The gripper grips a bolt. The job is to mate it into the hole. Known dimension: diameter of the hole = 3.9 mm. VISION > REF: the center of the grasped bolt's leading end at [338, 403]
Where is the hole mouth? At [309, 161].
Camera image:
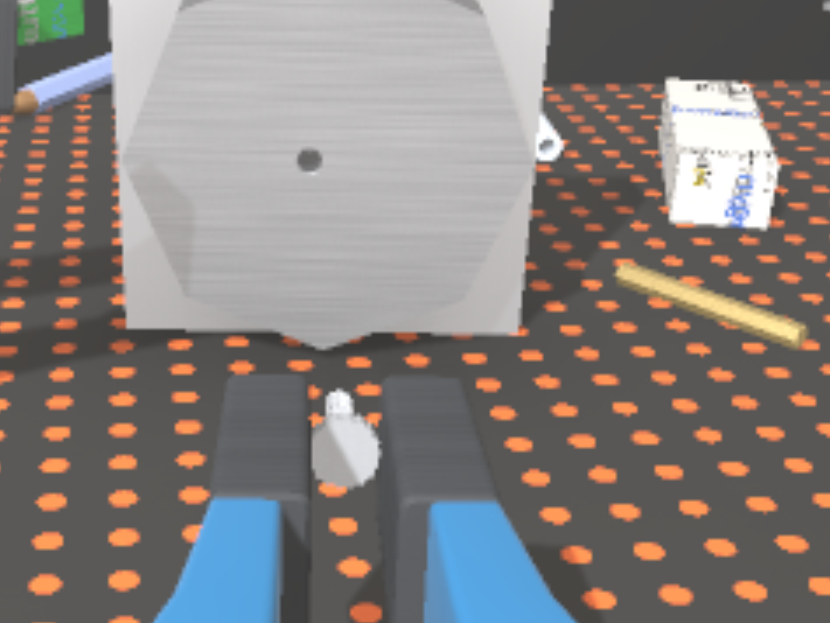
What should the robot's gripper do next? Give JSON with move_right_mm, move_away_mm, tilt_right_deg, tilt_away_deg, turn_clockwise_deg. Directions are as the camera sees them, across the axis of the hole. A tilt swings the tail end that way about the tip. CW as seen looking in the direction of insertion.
{"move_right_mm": -2.9, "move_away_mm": -1.7, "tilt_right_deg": -1, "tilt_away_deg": 11, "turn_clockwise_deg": 0}
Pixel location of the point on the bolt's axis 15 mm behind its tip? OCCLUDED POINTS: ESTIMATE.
[343, 448]
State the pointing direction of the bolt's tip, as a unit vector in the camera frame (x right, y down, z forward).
[0.00, -0.31, 0.95]
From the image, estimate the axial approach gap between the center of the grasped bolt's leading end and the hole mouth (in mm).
79.6 mm
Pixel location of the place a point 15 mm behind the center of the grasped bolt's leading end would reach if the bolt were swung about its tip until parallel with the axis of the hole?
[341, 473]
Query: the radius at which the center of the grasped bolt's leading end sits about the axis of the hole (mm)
3.4 mm
